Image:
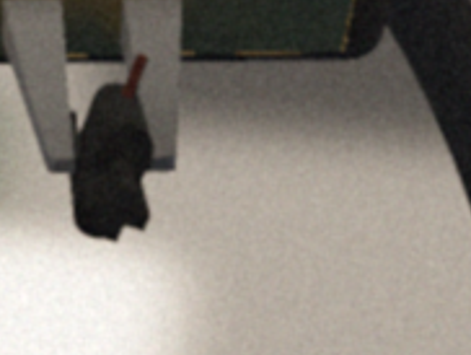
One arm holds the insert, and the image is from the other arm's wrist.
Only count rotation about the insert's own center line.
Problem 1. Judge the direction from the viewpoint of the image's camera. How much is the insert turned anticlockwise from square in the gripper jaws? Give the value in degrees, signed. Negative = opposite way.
-19
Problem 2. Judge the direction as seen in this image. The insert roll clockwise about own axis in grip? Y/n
Yes
